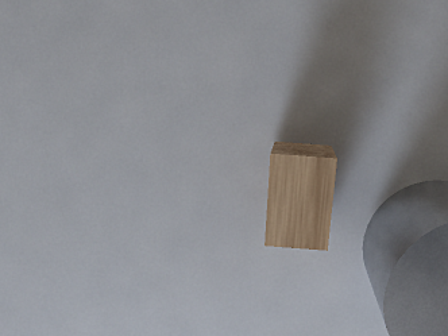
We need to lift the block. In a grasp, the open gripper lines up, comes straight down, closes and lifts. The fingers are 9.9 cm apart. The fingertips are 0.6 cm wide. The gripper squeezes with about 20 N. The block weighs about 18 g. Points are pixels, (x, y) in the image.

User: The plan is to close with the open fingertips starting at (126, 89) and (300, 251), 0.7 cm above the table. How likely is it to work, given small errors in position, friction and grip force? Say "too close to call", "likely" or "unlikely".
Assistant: unlikely
